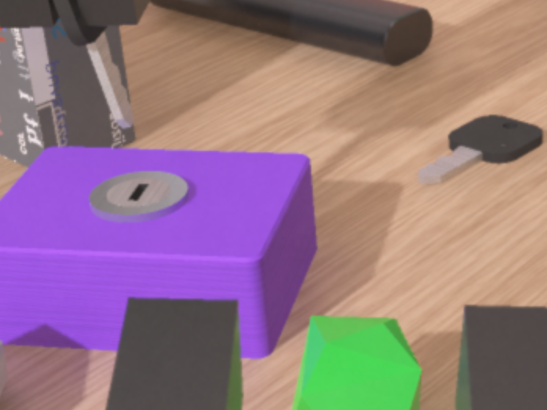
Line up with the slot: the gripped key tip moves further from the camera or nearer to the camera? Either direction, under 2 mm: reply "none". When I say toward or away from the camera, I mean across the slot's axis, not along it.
Nearer
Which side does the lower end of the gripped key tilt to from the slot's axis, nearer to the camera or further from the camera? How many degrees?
Nearer, 6°
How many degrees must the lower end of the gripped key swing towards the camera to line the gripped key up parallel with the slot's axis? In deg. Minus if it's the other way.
-6
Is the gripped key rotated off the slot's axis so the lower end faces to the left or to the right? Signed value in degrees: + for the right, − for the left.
11
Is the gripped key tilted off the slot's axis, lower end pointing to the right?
Yes
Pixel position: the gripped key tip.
(128, 125)
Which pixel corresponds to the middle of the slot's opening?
(138, 192)
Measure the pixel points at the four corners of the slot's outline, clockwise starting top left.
(139, 183), (149, 184), (137, 201), (127, 200)
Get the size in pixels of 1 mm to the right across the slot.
4.7
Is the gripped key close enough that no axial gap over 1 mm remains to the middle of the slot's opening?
No
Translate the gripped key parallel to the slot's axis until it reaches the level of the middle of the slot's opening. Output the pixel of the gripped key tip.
(137, 185)
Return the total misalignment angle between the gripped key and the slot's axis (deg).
13°
